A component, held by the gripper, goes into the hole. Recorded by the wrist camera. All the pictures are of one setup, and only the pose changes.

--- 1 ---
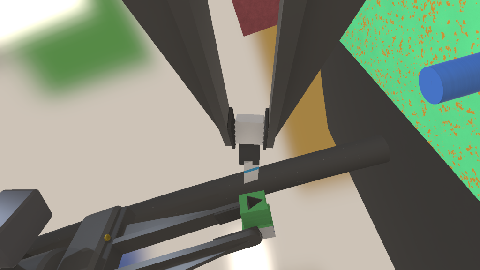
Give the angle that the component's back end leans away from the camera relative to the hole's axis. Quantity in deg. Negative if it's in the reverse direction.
0
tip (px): (248,178)

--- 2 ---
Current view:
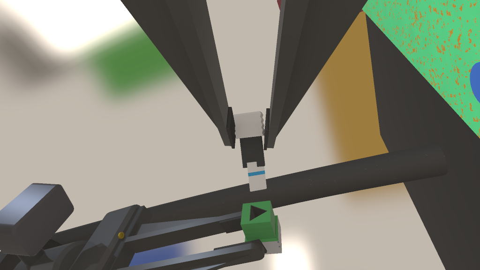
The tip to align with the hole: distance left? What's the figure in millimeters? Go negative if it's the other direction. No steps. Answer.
4.5
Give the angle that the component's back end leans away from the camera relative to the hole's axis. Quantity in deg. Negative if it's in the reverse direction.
31
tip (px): (256,189)

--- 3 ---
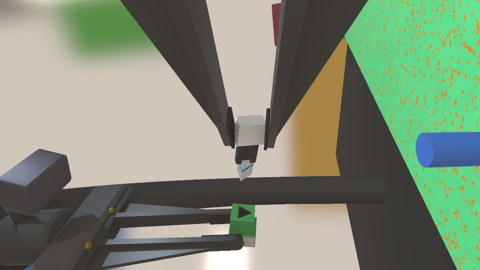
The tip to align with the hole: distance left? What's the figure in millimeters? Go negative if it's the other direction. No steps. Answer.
0.0
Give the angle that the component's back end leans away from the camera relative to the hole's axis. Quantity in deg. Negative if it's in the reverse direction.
-6
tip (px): (243,175)

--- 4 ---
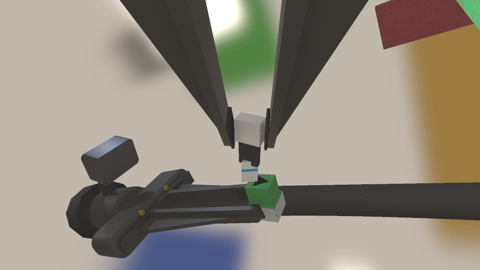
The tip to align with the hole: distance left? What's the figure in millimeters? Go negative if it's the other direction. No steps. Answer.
-6.5
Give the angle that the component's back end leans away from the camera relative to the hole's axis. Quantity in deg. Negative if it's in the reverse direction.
-10
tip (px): (249,178)

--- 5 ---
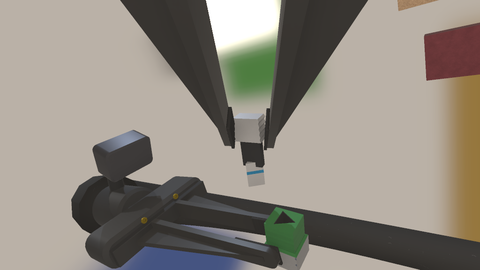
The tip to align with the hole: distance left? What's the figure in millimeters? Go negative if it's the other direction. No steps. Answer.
-13.5
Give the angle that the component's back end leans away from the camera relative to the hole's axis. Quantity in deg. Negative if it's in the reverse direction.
-1
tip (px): (256,183)

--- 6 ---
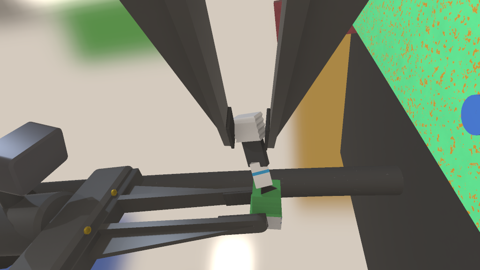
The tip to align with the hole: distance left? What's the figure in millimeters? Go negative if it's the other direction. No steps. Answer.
-1.6
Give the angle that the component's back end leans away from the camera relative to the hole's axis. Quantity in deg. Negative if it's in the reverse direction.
15
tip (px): (264,184)

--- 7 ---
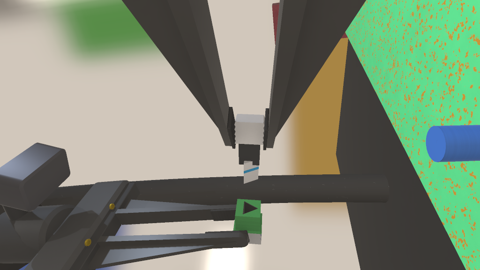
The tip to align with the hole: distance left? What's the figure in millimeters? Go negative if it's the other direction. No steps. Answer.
0.0
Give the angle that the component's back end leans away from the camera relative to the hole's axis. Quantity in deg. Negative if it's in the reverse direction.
0
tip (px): (248,178)
